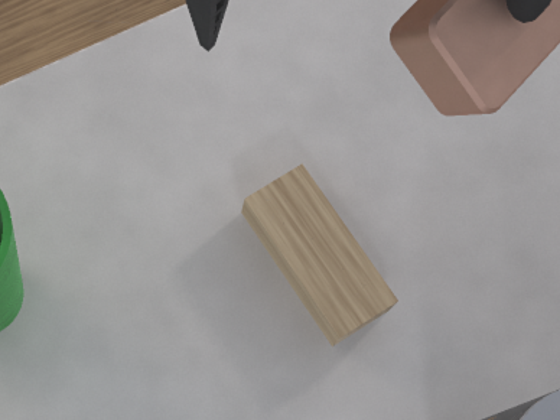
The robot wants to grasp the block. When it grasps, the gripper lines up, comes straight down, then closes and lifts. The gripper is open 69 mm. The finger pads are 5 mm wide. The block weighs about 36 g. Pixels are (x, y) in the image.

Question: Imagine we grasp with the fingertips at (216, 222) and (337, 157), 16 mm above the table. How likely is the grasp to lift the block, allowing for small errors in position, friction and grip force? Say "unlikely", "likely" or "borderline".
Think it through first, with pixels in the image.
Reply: Way in: clear.
The fingers overlap it by 7 mm from their tips.
Width at the pads: 33 mm
Once gripped, the pads press on it head-on.
Weight: about 36 g
Center of mass: (317, 255), 37 mm horizontally from the middle of where it's gripped
The pads can hold that.
Answer: likely
